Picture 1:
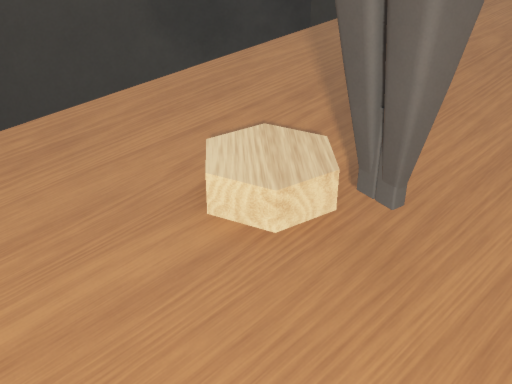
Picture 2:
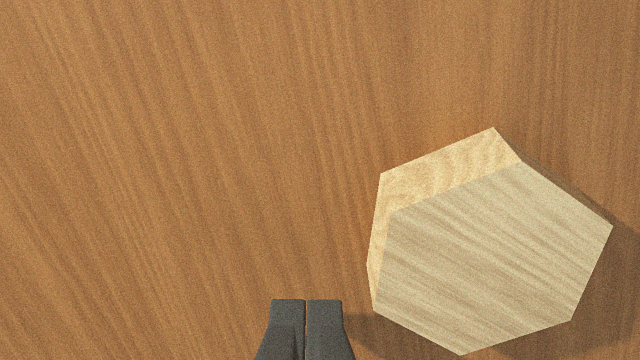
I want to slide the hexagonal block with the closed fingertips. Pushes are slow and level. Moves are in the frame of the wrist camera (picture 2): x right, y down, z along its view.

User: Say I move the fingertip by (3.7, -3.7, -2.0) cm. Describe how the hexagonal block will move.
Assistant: It slides, and turns clockwise by about 25° (seen from above).

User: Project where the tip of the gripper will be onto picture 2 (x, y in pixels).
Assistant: (450, 181)

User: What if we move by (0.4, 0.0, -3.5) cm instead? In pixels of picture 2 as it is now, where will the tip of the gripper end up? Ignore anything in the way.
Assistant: (320, 351)

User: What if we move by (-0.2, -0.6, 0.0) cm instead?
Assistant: (299, 286)
